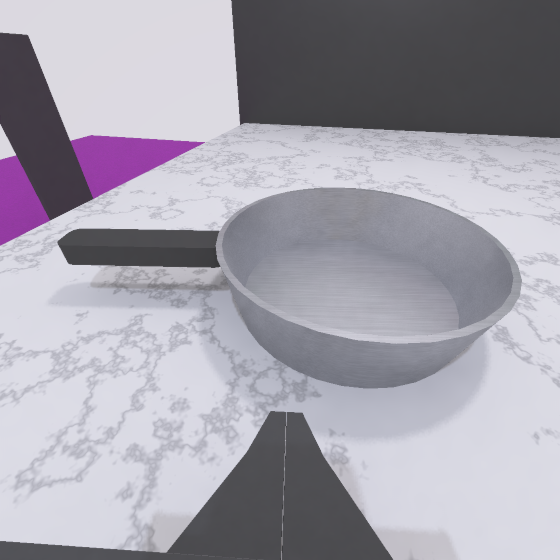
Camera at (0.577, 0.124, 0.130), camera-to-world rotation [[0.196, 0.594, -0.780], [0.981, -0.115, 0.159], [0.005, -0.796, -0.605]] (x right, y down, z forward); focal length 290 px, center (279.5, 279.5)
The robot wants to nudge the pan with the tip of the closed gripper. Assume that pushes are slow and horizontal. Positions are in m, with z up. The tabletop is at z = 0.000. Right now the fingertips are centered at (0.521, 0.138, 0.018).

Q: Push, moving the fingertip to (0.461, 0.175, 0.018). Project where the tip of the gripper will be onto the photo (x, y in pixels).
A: (327, 305)

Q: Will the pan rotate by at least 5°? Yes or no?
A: No

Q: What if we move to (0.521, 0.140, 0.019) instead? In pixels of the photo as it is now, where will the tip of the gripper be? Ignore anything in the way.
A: (292, 417)

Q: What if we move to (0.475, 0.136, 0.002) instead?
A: (264, 352)

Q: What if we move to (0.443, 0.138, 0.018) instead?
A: (258, 293)
